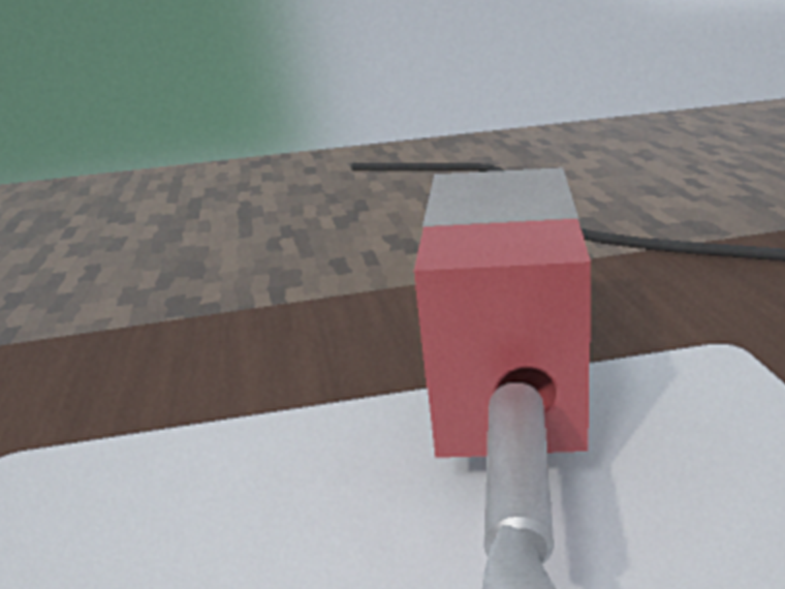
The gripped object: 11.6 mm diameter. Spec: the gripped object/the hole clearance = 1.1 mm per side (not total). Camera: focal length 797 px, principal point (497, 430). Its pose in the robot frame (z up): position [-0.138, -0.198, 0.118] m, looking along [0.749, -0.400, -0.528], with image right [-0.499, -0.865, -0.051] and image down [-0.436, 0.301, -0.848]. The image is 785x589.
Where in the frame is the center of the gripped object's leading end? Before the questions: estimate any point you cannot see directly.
(516, 404)

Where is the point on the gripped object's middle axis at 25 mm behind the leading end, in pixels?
(517, 471)

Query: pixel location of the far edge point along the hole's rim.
(527, 421)

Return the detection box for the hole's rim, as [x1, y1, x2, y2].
[496, 368, 556, 421]

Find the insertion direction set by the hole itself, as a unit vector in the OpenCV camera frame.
[-0.01, -0.53, 0.85]

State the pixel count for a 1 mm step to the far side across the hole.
3.9

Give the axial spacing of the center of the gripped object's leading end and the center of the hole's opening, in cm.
1.01

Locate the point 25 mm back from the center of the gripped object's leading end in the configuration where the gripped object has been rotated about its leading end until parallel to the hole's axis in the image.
(519, 471)

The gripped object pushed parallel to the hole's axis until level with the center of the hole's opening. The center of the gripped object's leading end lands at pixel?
(514, 382)

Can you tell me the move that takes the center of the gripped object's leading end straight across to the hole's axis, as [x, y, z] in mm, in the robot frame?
[-1.2, -2.2, -3.6]

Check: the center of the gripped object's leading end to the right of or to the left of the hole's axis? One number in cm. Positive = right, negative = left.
-0.24

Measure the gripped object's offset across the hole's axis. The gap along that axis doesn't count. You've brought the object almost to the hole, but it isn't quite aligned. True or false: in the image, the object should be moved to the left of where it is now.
False

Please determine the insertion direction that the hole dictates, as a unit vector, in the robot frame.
[0.87, -0.49, 0.00]

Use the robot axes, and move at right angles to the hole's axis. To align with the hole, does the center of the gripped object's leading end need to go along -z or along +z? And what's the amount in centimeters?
0.36 cm -z

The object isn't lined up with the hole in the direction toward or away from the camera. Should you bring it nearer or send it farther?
Farther

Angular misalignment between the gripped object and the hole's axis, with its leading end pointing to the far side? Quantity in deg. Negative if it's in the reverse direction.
0
